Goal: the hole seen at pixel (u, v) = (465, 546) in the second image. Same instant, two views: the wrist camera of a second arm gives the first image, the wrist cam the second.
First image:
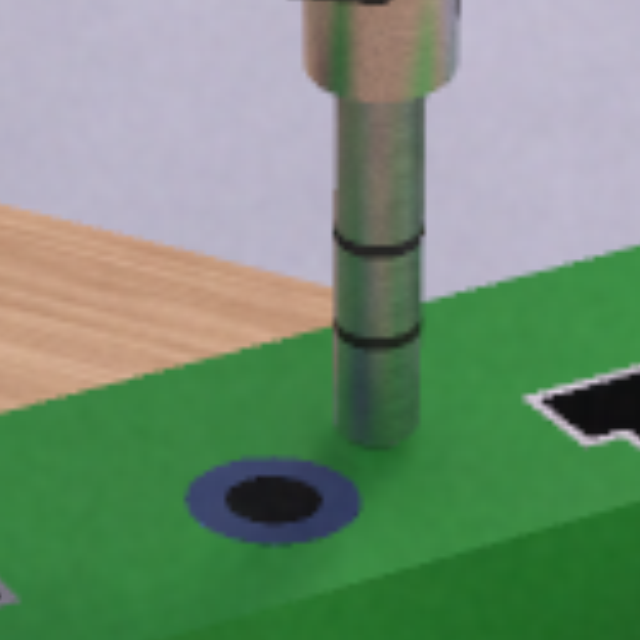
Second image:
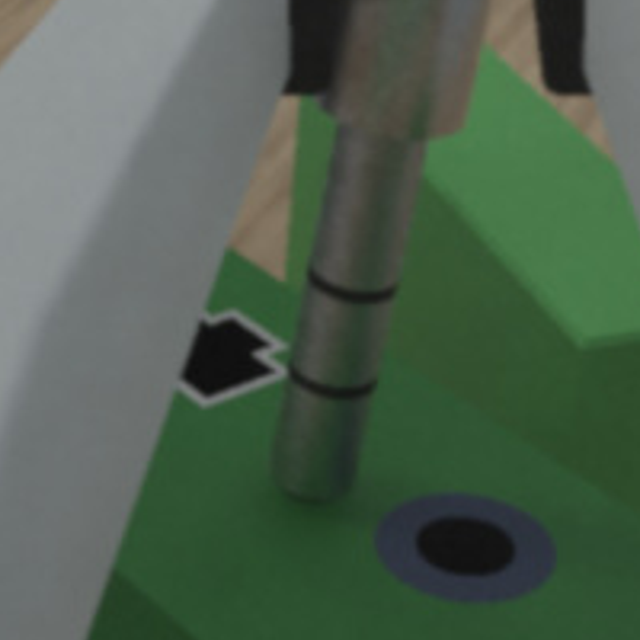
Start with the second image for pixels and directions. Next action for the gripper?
Swing the gripped piece's rear end 5.8 degrees left, pivoting on its tip. Shift the gripped piece 11.3 mm right and 4.9 mm towards the camera. Then push it straight in.
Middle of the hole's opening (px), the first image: (273, 500)
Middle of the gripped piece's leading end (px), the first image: (376, 431)
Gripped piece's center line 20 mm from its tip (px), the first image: (379, 191)
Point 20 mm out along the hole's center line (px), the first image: (279, 243)
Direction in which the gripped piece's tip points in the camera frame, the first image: [0.02, 0.70, 0.71]
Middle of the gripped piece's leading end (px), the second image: (309, 484)
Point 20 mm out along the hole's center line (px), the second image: (495, 287)
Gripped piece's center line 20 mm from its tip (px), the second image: (361, 235)
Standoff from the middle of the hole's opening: 0.4 mm
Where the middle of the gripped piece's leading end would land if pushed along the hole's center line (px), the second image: (308, 488)
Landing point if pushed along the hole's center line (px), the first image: (375, 436)
